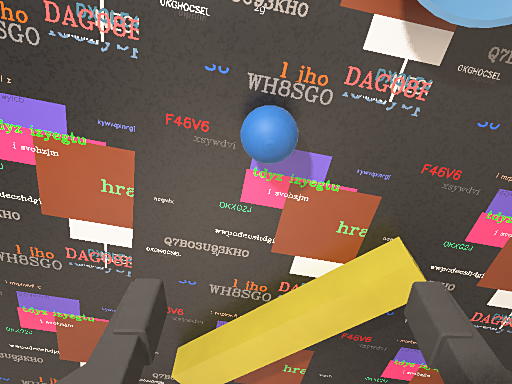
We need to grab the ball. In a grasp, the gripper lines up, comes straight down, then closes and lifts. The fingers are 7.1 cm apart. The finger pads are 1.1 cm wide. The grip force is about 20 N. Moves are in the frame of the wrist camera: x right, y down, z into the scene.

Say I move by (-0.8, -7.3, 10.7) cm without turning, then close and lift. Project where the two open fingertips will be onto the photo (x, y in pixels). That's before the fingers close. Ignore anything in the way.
(198, 121) and (317, 122)

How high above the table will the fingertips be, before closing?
2.0 cm

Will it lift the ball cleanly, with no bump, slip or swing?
Yes
